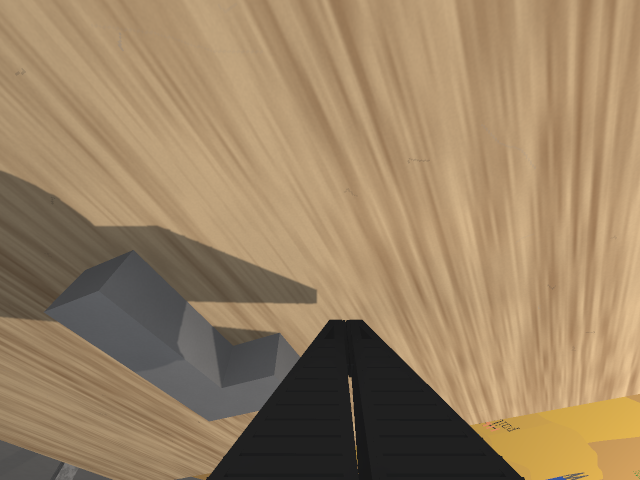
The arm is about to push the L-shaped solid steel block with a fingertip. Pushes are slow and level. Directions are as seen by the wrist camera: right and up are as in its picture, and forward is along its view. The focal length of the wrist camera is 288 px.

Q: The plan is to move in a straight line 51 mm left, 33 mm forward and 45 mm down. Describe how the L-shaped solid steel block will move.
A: It slides, and turns clockwise by about 45° (seen from above).
